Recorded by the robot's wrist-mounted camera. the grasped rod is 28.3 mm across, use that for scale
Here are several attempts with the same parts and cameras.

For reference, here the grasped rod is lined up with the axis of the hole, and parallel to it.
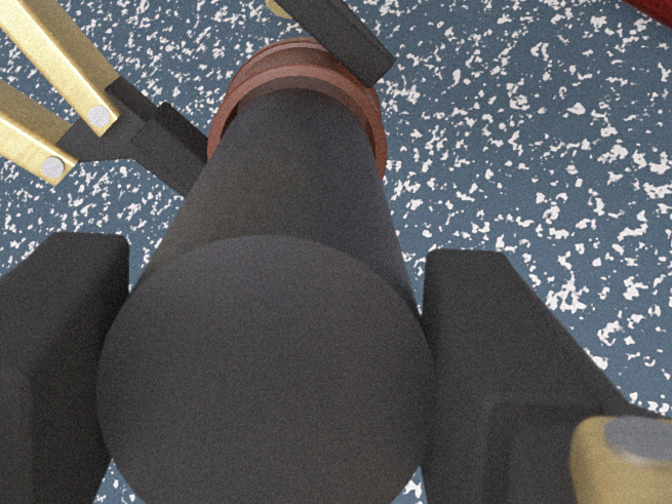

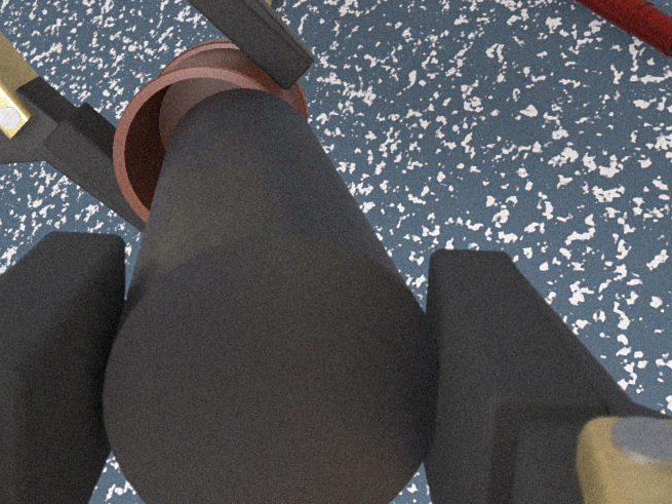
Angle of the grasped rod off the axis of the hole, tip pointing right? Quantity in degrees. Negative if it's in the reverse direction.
-7
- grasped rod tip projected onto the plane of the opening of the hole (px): (246, 157)
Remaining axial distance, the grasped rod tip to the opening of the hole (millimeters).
Can't tell exactly when looking along the axis: roughly 0 to 13 mm. A look from the side would help.

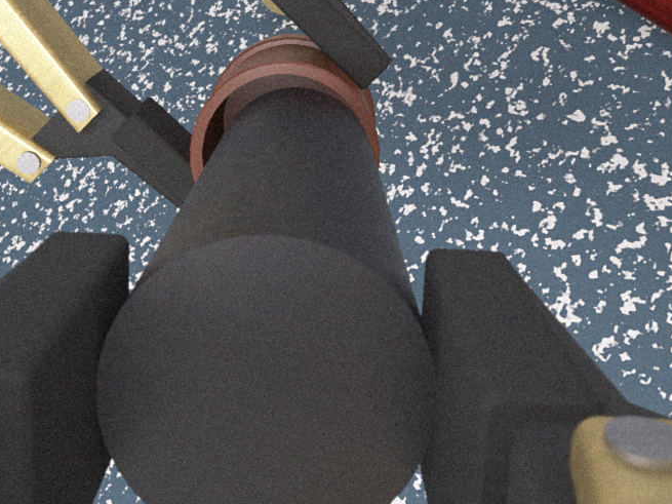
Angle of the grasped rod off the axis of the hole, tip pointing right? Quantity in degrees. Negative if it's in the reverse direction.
0
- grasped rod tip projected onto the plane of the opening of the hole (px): (296, 162)
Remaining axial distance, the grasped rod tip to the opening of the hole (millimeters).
Can't tell exactly when looking along the axis: roughly 0 to 7 mm. A look from the side would help.

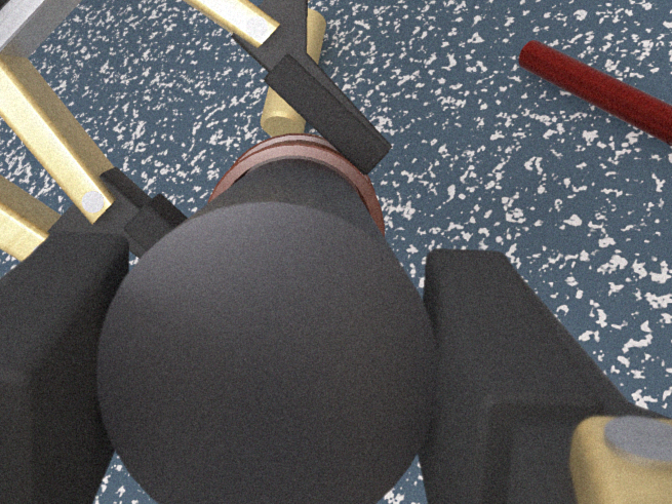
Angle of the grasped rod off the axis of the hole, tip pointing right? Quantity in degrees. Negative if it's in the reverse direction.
0
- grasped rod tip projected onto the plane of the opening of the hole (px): (293, 231)
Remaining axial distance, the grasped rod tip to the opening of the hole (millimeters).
Can't tell exactly when looking along the axis: roughly 0 to 11 mm. A look from the side would help.

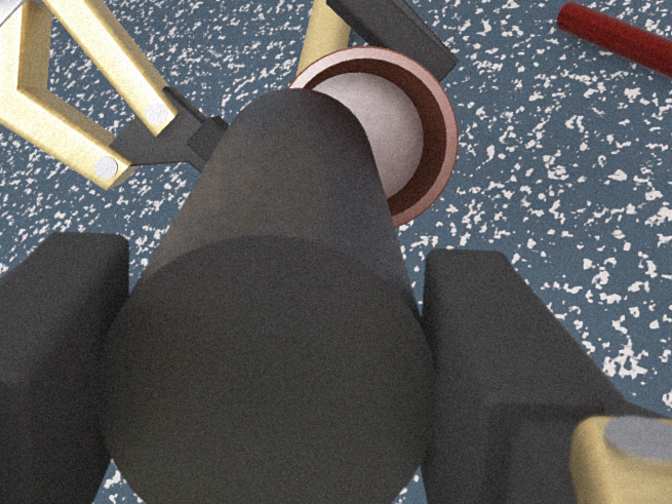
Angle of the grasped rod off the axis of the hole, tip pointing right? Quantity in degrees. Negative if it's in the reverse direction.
0
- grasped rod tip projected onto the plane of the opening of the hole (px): (296, 163)
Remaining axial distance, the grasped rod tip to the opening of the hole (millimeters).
Can't tell exactly when looking along the axis: roughly 0 to 9 mm. A look from the side would help.

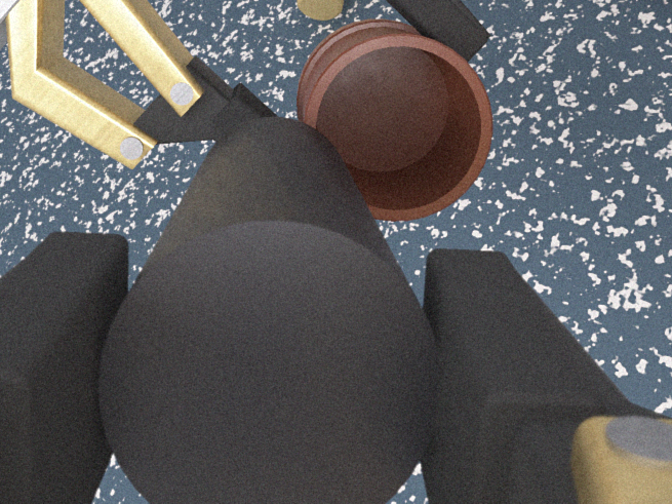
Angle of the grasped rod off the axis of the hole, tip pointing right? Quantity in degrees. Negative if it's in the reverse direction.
-2
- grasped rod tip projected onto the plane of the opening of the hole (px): (273, 191)
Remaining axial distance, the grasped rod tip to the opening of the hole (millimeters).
Can't tell exactly when looking along the axis: roughly 0 to 7 mm. A look from the side would help.
